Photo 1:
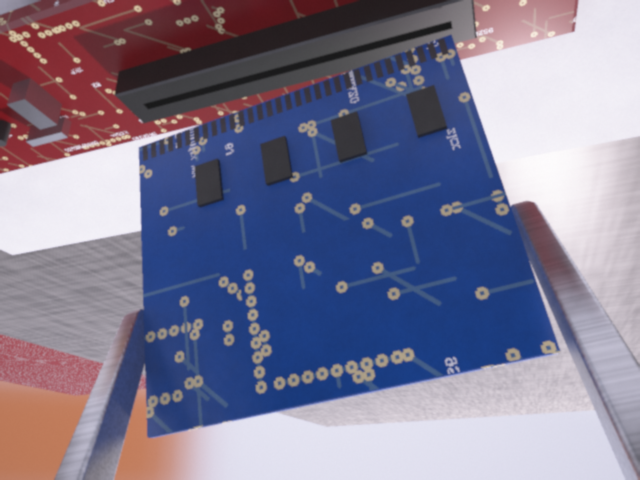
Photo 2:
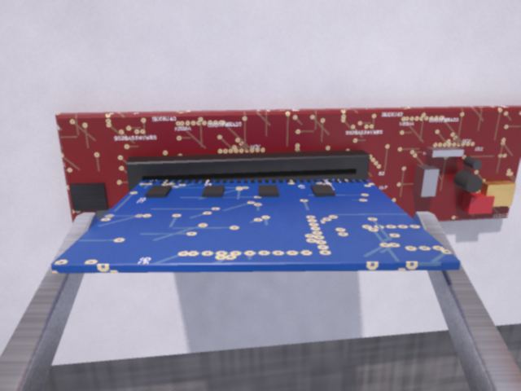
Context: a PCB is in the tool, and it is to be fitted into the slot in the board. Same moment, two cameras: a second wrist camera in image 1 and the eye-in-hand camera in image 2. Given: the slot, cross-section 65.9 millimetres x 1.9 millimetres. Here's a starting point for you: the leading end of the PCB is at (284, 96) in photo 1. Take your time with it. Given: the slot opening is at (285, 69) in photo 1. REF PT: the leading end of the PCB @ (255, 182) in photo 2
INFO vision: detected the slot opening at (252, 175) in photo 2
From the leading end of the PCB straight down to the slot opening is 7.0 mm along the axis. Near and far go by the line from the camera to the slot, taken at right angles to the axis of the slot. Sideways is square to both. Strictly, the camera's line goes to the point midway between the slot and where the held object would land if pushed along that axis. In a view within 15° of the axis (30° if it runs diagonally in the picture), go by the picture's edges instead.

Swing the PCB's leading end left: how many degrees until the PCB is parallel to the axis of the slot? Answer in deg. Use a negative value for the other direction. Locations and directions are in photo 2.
5

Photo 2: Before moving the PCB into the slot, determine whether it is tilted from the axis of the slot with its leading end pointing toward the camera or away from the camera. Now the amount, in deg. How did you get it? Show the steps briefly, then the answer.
Leading end at (255, 182)
50 mm back along its center line: (256, 249)
If it were straight, that would be at (290, 269)
The difference has a component of 29.5 px toward the camera
At about 4.87 px/mm, that's 29.5 / 4.87 = 6.1 mm
Its tail end leans asin(6.1 / 50) = 7° that way, so its leading end points away from the camera
Answer: Away, 7°

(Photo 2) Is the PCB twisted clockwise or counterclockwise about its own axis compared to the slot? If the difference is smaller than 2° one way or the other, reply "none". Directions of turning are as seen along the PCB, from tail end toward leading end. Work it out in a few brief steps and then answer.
Across its leading end, its midline runs from (146, 183) to (364, 182)
Matched to the slot, that would run from (146, 183) to (364, 182)
So it's rolled about 0°
Answer: none
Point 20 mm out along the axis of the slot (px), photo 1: (284, 151)
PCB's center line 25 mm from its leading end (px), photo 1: (303, 209)
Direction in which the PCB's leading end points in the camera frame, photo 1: [-0.16, -0.91, 0.39]
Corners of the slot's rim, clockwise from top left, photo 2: (144, 176), (353, 168), (353, 174), (145, 182)
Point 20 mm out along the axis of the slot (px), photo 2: (261, 197)
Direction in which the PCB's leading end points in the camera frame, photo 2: [-0.01, -0.27, 0.96]
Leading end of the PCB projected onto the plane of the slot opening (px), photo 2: (252, 175)
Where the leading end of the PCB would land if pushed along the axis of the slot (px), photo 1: (284, 69)
